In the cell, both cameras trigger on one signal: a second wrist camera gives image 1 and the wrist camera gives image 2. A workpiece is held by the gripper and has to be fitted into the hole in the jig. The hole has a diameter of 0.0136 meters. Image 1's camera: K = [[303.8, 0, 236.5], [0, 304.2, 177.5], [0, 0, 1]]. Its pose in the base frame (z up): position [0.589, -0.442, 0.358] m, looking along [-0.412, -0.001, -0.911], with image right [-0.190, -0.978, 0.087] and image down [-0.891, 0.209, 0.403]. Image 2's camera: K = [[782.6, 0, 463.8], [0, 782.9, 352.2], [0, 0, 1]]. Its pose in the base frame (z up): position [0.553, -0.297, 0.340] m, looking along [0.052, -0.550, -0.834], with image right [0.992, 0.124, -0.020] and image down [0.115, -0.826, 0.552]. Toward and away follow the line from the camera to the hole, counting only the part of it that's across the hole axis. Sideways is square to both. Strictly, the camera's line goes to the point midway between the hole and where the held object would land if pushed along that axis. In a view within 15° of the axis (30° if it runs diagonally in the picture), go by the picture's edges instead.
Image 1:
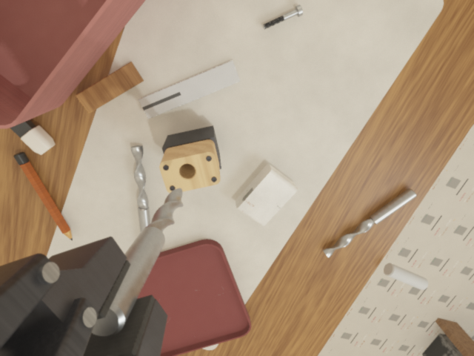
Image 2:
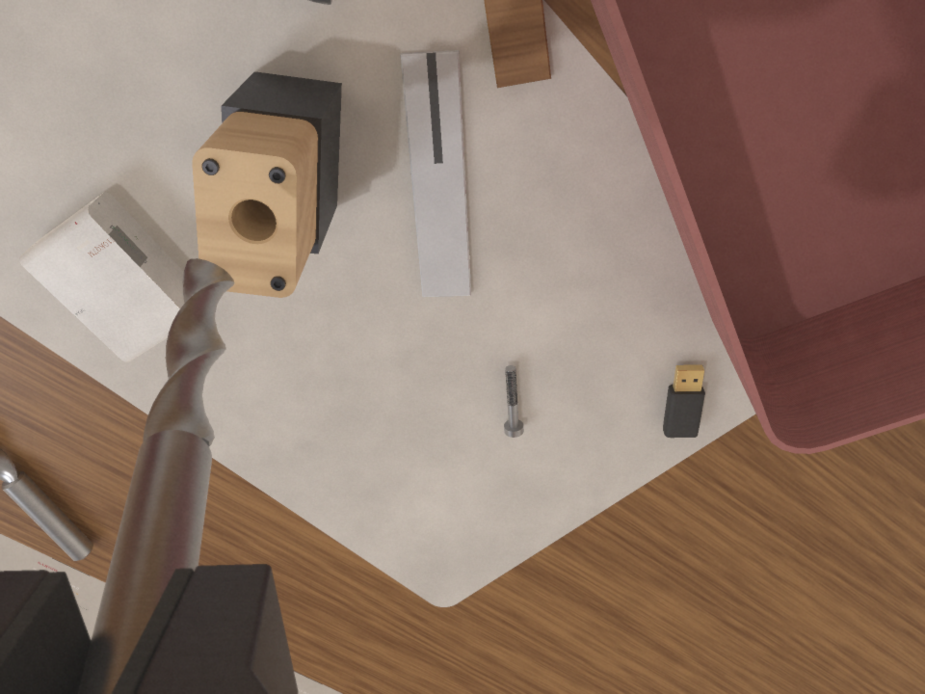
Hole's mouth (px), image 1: [187, 171]
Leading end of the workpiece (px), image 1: [178, 196]
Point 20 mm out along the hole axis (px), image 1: [185, 181]
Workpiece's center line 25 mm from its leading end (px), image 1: [171, 207]
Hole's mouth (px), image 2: [253, 221]
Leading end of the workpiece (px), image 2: [210, 272]
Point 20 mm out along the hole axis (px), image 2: [236, 250]
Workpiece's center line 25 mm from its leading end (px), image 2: [201, 321]
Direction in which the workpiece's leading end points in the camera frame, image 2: [-0.18, -0.54, 0.82]
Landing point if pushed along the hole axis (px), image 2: [250, 208]
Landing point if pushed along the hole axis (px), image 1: [182, 173]

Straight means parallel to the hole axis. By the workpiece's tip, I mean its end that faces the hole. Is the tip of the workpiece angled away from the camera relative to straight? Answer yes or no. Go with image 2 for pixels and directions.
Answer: yes

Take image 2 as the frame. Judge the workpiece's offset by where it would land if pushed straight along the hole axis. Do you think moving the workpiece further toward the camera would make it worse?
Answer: Yes

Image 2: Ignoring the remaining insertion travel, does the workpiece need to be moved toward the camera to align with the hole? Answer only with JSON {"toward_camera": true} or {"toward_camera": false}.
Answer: {"toward_camera": false}

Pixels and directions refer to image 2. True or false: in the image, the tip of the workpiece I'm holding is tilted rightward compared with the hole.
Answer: False

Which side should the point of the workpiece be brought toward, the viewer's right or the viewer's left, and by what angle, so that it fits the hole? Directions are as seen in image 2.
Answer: The viewer's right, 9°

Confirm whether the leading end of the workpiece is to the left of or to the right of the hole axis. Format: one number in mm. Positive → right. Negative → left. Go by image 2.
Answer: -2.7

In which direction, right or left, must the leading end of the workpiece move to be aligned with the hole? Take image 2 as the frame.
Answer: Right

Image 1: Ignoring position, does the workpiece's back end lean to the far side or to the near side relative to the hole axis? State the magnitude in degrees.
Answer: 10° to the near side

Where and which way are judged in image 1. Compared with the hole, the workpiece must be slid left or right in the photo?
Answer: Right

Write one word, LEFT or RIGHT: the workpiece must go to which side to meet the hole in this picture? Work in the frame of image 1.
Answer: RIGHT
